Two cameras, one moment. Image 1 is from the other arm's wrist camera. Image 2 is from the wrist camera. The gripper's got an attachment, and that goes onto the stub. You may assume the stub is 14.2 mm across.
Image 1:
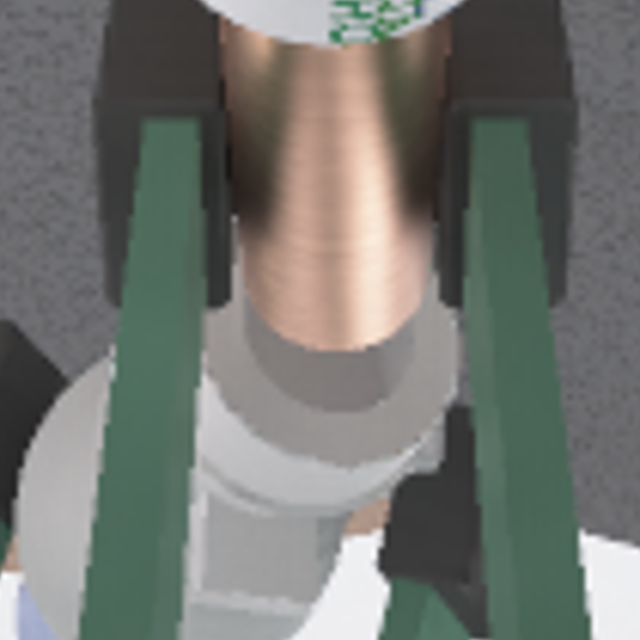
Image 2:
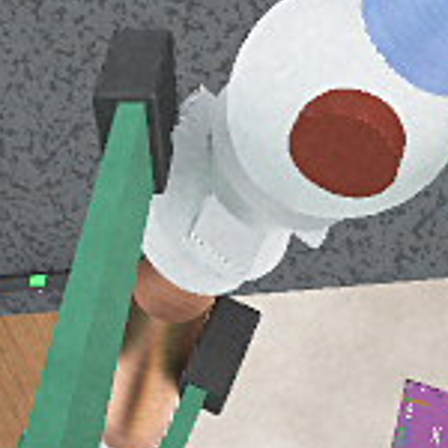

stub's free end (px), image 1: (336, 259)
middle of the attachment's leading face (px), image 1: (328, 324)
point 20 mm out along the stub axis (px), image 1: (336, 371)
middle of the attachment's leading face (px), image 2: (197, 223)
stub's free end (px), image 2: (173, 283)
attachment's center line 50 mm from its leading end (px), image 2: (386, 62)
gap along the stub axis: 14.8 mm
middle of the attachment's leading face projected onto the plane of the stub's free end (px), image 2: (181, 277)
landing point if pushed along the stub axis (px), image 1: (327, 238)
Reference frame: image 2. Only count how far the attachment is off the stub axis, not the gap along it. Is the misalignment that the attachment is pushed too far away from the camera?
Yes
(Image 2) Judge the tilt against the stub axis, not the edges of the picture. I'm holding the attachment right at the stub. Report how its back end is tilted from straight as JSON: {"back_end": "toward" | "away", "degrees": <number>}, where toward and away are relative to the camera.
{"back_end": "toward", "degrees": 4}
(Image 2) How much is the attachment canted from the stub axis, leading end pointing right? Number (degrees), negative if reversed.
-20
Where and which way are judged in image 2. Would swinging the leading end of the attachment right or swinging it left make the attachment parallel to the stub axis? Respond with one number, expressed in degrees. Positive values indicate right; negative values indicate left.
20
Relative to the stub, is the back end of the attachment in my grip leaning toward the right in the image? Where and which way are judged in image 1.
No
